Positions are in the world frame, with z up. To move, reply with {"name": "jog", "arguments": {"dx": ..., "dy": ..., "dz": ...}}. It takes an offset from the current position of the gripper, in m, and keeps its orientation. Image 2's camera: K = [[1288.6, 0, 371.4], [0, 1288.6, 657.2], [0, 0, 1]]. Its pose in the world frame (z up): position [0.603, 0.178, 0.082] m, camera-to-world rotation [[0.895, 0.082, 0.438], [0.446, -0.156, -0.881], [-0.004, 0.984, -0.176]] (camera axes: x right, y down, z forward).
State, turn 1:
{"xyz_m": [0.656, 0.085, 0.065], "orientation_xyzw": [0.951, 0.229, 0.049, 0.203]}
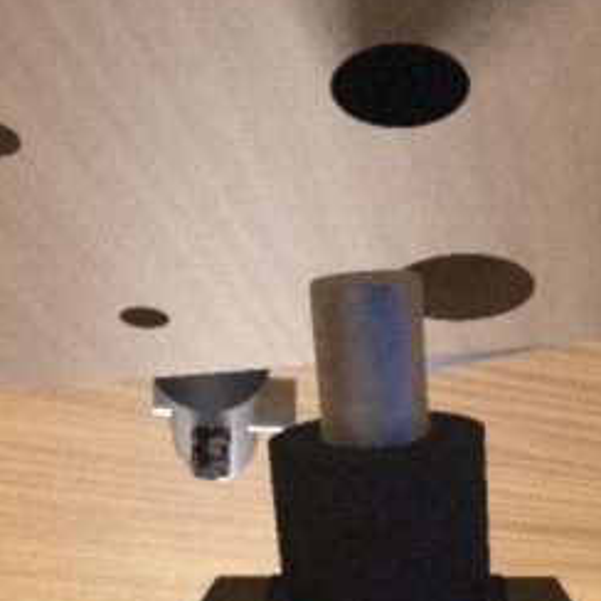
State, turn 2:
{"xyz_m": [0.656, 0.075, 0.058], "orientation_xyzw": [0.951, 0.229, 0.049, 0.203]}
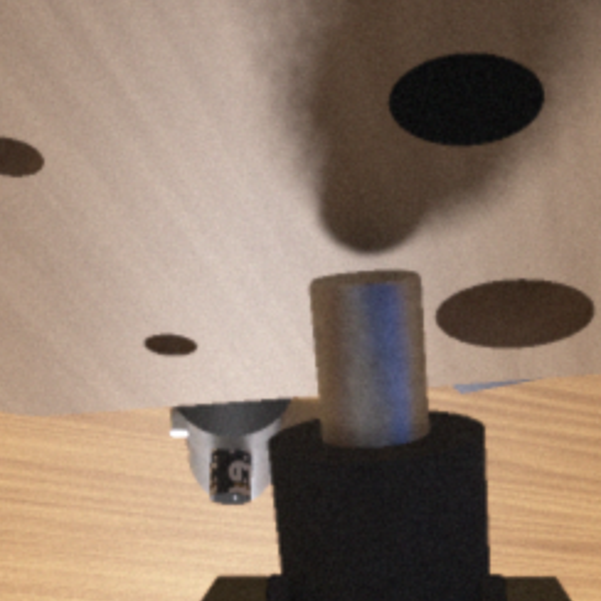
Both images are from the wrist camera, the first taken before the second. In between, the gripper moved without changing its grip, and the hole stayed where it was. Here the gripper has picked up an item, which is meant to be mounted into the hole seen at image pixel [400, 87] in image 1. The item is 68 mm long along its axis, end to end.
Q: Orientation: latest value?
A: [0.951, 0.229, 0.049, 0.203]
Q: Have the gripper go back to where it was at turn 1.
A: {"name": "jog", "arguments": {"dx": 0.000, "dy": 0.010, "dz": 0.007}}
